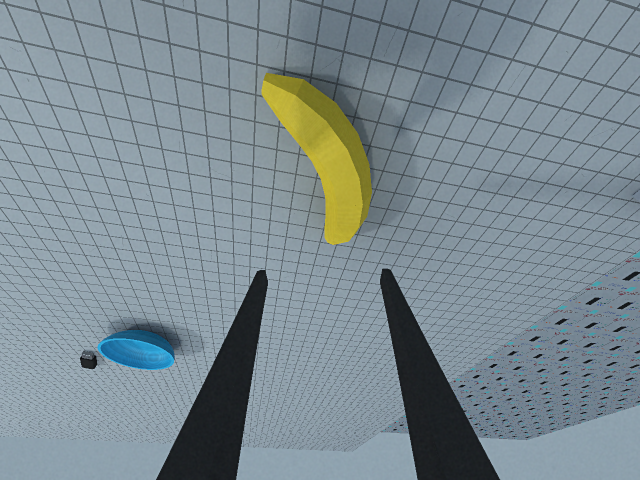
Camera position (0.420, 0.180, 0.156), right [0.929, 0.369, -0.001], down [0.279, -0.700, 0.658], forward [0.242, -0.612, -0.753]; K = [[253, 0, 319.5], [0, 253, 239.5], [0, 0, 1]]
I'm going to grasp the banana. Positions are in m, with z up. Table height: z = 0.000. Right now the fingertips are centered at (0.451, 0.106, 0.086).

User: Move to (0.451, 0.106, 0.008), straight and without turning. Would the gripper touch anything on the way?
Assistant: Yes
